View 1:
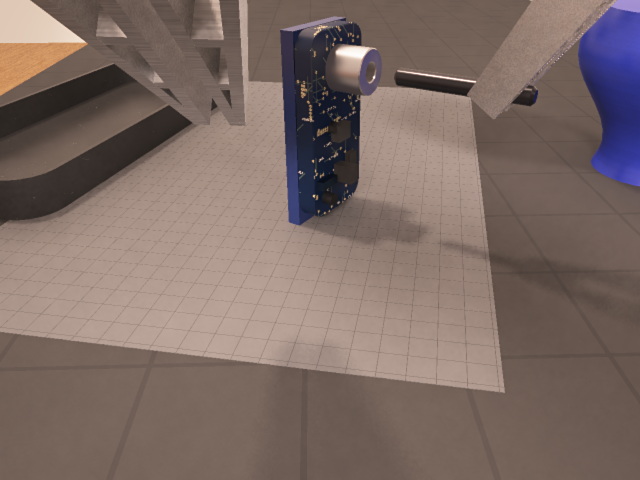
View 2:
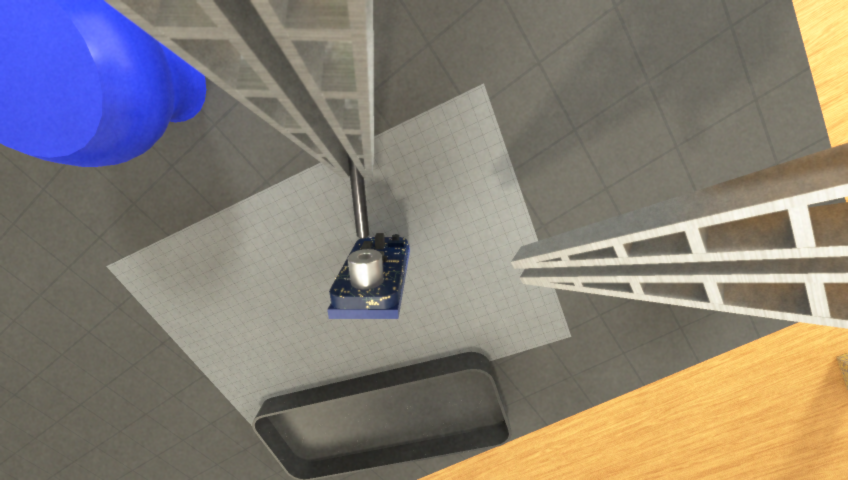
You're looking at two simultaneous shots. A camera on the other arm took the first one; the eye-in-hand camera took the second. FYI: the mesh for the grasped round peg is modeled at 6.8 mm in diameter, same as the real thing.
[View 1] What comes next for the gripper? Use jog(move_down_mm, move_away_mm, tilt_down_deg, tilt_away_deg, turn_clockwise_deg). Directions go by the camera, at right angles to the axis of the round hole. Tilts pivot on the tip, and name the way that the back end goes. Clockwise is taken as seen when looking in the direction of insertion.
jog(-0.1, 0.3, 0, 0, 0)
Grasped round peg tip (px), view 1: (396, 76)
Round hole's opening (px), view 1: (371, 72)
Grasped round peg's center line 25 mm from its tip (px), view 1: (458, 85)
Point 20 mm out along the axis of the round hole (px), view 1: (417, 79)
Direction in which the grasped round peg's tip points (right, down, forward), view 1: [-0.84, -0.26, 0.48]
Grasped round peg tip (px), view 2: (363, 236)
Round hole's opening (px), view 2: (364, 256)
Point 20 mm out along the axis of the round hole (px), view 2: (361, 221)
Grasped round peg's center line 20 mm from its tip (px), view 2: (359, 200)
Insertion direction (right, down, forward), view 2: [0.03, 0.92, 0.39]
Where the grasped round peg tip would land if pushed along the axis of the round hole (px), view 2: (365, 256)
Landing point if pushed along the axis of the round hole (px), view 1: (370, 72)
